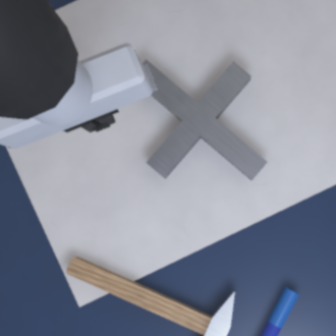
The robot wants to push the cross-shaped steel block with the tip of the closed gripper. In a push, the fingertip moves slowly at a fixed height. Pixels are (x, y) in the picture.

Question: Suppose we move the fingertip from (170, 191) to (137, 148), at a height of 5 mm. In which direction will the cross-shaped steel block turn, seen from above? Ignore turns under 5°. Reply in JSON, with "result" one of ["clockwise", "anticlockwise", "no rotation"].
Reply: {"result": "clockwise"}
